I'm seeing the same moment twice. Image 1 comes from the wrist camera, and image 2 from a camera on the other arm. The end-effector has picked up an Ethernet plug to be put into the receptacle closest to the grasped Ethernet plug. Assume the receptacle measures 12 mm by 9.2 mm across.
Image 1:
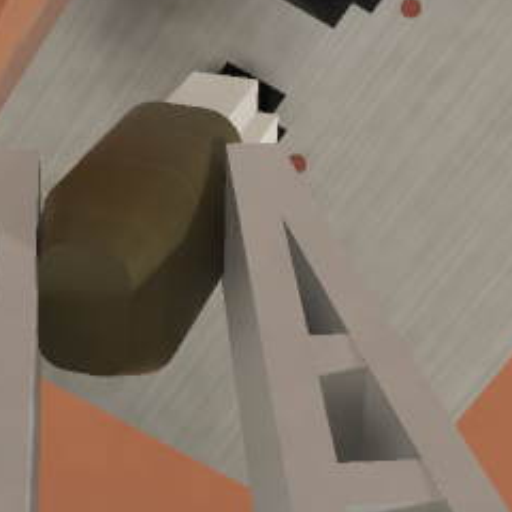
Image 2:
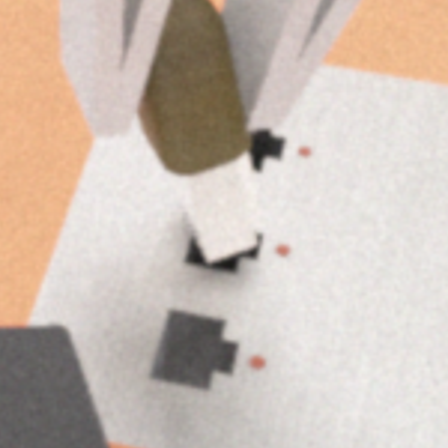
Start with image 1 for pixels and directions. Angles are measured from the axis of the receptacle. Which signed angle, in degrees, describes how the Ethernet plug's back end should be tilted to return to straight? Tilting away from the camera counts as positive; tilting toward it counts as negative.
+8°

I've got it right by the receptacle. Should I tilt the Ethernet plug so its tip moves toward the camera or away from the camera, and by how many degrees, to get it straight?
Tip toward the camera, 8°

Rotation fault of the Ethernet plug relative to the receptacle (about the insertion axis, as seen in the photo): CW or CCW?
CCW

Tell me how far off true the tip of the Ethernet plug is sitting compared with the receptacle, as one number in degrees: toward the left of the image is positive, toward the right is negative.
-14°

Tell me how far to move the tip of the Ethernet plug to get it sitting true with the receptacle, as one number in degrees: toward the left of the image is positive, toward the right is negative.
14°
